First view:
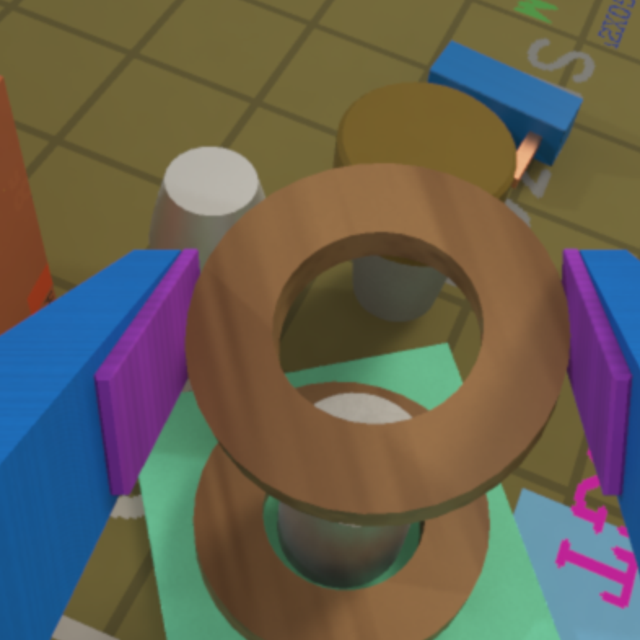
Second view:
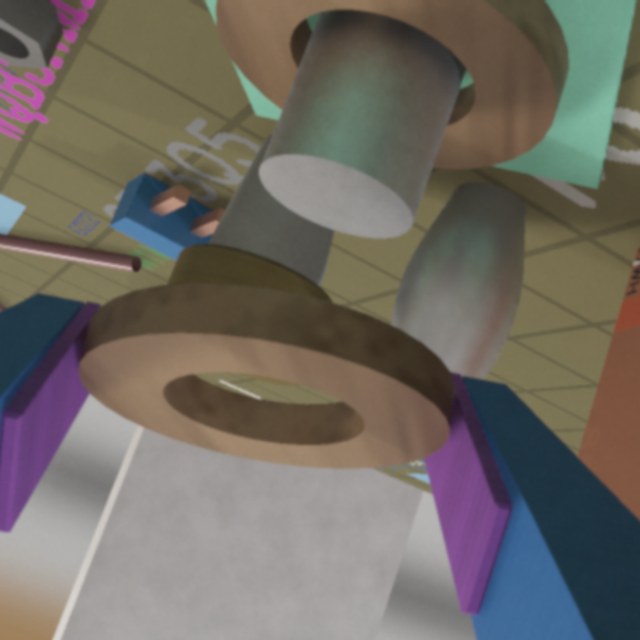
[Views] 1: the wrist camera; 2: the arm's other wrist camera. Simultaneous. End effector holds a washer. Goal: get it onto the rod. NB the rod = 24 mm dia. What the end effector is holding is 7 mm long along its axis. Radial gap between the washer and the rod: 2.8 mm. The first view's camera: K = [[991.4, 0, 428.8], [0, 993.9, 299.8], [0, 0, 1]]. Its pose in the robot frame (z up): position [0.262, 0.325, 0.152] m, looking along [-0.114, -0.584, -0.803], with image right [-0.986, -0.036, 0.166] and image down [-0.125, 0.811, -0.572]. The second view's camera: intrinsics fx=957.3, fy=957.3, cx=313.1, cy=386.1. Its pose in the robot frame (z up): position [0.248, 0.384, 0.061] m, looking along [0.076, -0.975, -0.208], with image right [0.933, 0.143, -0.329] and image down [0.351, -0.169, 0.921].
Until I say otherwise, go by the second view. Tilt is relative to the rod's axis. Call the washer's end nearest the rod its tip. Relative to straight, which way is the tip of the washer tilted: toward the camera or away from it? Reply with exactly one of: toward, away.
away
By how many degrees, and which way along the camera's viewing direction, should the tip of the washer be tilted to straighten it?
8.9° toward the camera
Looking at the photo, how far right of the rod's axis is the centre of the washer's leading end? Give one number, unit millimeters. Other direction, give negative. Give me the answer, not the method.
0
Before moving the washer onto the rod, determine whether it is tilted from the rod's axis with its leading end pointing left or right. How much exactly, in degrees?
Left, 9.2°
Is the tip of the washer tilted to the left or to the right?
The tip is tilted to the left.
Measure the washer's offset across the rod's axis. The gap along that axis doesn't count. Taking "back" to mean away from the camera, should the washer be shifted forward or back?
forward
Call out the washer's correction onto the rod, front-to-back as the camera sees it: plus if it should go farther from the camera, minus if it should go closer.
-5 mm
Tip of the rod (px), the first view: (358, 456)
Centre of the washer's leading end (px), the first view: (380, 343)
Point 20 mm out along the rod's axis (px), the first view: (372, 396)
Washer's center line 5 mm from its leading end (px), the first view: (378, 329)
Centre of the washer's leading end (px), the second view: (271, 367)
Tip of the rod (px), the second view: (335, 199)
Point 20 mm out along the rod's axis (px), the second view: (290, 321)
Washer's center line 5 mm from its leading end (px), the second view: (266, 399)
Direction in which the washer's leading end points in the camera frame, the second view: [0.15, -0.93, 0.34]
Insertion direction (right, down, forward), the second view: [0.33, -0.92, 0.21]
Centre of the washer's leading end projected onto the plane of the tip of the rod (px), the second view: (329, 211)
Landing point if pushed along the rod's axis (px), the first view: (360, 427)
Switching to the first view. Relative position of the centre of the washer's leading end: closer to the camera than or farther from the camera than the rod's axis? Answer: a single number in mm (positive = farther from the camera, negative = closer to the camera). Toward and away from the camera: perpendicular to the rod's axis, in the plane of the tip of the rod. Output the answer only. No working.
5
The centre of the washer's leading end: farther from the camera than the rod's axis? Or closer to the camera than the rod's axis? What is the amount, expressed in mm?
Farther, 5 mm
